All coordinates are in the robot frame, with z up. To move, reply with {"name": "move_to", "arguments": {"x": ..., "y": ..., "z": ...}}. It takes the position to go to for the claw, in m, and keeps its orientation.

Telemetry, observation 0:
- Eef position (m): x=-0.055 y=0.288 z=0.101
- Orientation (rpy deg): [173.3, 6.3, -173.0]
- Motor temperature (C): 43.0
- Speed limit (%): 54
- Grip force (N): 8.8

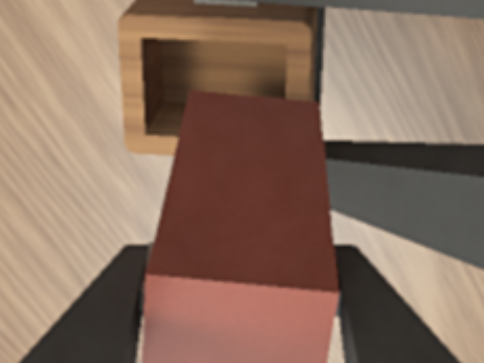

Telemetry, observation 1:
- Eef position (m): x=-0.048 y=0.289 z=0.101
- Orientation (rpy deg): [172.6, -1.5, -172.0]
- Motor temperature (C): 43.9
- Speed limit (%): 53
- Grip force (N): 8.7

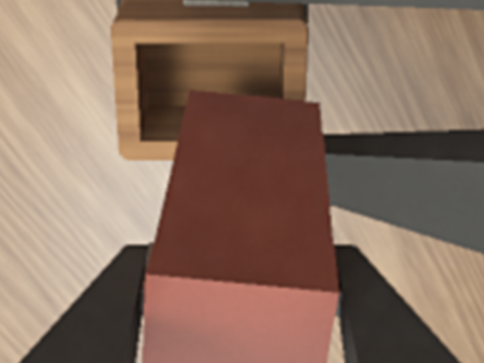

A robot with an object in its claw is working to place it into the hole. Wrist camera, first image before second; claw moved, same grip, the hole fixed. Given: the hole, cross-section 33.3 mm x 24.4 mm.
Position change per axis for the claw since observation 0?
x=0.007 y=0.001 z=0.000

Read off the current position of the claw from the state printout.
x=-0.048 y=0.289 z=0.101
